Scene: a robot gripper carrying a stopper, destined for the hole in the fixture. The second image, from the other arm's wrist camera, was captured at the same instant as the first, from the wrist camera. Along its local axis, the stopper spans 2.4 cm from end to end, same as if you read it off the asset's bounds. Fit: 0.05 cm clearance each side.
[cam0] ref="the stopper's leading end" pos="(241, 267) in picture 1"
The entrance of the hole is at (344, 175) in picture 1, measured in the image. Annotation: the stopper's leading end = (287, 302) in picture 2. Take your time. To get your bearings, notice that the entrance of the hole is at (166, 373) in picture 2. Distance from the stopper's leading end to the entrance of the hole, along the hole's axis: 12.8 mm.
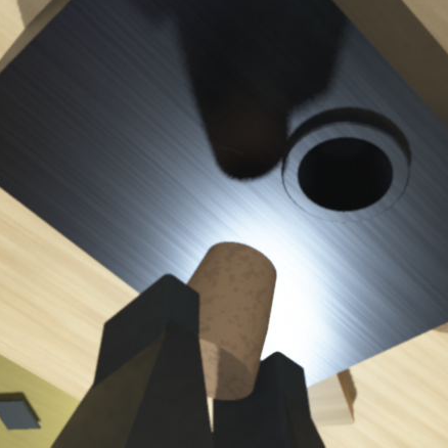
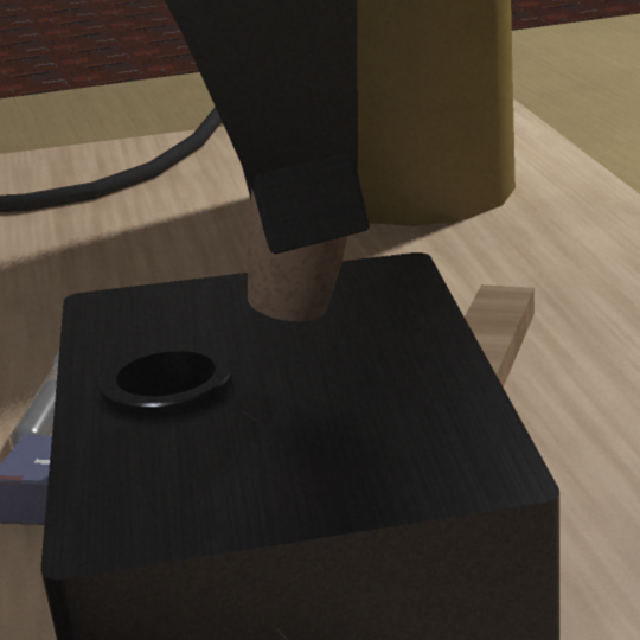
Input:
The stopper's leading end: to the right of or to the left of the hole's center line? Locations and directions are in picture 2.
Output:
Right

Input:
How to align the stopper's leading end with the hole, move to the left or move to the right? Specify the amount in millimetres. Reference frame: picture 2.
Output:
Left, 25 mm

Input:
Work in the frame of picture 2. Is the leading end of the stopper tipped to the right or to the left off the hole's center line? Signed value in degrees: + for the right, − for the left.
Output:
-13

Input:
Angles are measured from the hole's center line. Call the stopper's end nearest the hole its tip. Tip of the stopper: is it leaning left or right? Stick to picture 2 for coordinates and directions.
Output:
Left.

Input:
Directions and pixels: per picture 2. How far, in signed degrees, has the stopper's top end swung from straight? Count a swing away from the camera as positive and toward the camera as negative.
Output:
-4°
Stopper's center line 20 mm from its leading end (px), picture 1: (208, 351)
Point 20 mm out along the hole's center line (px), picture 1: (349, 244)
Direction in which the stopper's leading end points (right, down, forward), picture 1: [0.33, -0.63, 0.70]
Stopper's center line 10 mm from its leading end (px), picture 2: (294, 255)
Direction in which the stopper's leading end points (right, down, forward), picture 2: [-0.21, 0.85, 0.48]
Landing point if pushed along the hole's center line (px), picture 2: (293, 362)
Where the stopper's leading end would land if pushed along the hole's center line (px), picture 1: (246, 224)
